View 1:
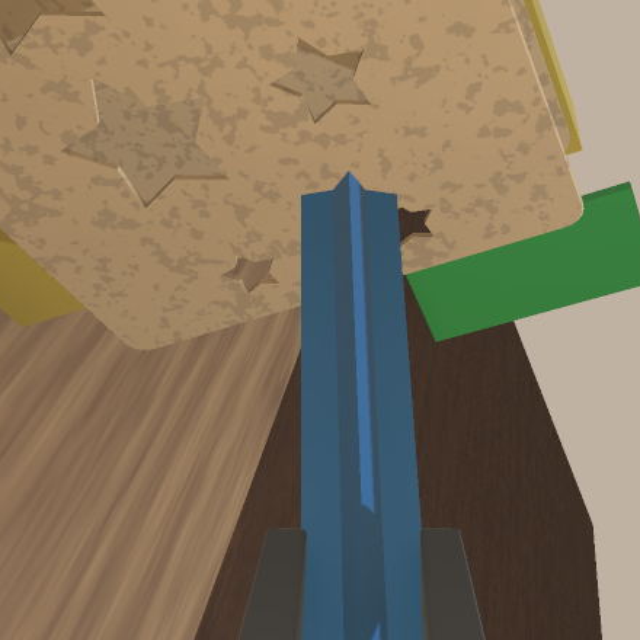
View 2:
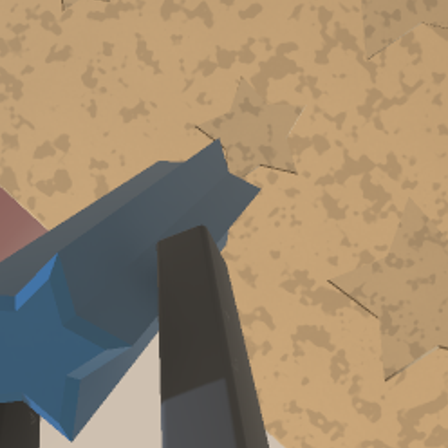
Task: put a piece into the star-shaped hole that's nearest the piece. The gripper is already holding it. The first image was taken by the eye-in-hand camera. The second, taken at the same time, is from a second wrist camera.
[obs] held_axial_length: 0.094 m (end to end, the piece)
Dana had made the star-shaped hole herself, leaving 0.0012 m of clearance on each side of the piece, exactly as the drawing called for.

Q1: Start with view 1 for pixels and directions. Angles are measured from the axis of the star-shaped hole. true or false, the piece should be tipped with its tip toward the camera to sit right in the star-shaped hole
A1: false

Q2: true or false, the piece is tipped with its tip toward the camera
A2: true

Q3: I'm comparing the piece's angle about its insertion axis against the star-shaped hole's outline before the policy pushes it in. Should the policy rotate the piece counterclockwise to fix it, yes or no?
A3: Yes.

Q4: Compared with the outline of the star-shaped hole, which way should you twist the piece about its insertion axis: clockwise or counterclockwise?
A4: Twist it counterclockwise.

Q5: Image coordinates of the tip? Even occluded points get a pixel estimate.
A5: (349, 200)

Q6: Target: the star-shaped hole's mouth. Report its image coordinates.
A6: (323, 81)

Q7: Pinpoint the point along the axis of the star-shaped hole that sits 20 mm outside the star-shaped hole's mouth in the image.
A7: (319, 141)

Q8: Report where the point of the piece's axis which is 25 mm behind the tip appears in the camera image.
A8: (353, 307)

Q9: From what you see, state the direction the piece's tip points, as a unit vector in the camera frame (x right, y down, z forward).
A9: [-0.08, -0.84, 0.53]

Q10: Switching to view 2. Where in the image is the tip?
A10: (206, 190)

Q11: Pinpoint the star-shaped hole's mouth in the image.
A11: (253, 134)

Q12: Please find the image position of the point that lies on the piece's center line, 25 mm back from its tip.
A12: (177, 217)

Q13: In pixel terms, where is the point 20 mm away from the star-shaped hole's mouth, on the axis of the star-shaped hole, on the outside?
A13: (247, 154)

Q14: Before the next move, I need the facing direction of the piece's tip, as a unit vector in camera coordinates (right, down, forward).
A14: [0.18, -0.03, 0.98]

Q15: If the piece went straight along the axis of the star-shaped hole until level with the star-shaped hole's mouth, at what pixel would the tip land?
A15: (224, 146)

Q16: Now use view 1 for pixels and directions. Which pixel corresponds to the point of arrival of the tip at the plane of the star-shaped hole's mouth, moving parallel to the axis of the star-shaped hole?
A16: (352, 81)

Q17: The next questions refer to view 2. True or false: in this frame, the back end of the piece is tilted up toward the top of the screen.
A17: True
